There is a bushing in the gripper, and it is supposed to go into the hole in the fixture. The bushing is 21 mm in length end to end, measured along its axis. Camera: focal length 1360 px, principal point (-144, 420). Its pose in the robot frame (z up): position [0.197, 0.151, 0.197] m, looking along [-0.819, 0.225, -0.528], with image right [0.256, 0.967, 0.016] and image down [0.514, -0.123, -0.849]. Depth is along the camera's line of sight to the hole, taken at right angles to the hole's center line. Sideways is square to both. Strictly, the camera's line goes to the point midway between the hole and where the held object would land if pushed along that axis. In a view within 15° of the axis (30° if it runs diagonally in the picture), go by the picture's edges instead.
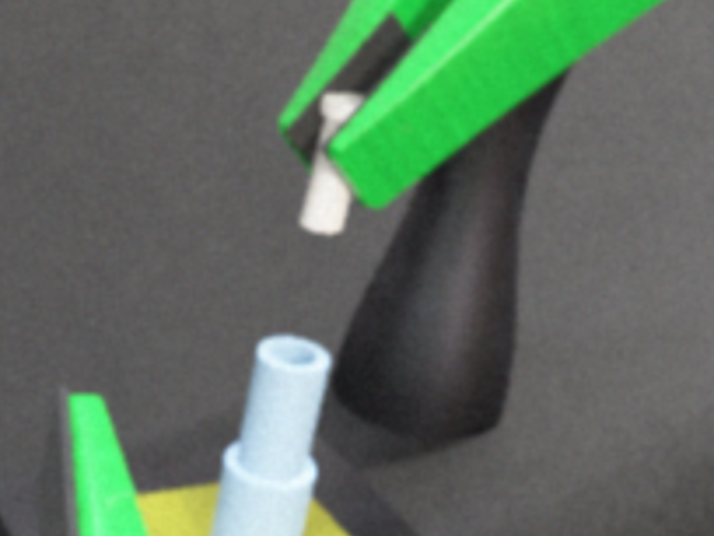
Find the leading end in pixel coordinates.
(320, 224)
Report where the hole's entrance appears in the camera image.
(293, 354)
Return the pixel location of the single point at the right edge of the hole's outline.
(317, 358)
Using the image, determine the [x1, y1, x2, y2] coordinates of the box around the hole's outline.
[269, 343, 317, 366]
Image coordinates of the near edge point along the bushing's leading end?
(319, 231)
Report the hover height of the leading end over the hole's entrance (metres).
0.0249 m
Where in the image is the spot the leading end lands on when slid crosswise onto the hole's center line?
(321, 224)
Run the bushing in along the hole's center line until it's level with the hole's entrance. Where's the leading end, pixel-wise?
(293, 354)
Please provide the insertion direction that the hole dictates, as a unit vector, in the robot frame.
[0.00, 0.00, -1.00]
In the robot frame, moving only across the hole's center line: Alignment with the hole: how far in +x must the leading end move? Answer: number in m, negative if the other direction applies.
0.0000
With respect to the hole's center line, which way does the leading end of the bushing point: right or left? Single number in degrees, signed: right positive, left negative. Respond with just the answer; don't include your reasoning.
-2
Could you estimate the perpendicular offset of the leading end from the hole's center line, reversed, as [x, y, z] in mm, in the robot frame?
[0.0, 0.1, 0.0]
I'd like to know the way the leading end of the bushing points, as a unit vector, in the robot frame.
[0.01, -0.06, -1.00]
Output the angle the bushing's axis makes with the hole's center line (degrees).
3°
